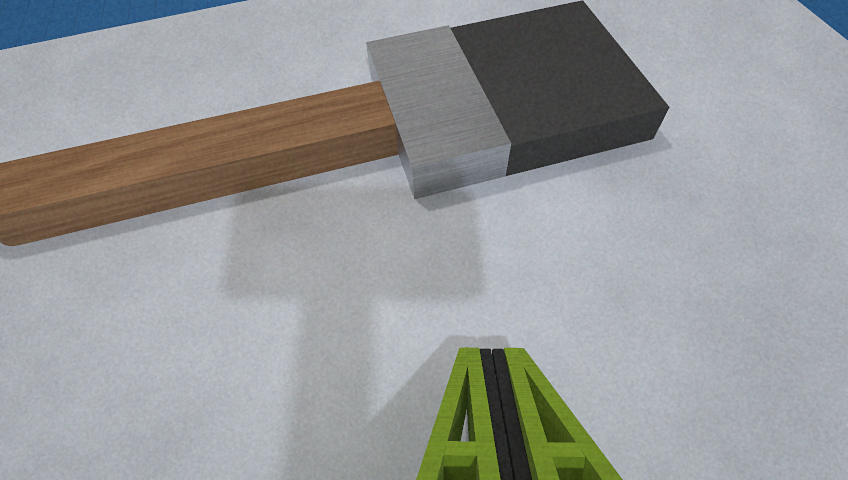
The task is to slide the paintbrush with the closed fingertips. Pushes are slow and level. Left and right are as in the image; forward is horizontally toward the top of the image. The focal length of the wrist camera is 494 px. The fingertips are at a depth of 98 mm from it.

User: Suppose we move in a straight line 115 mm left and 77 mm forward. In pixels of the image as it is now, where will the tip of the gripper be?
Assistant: (70, 107)

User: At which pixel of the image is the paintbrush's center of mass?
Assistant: (393, 115)

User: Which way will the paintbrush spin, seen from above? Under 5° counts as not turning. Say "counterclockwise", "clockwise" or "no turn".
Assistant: clockwise
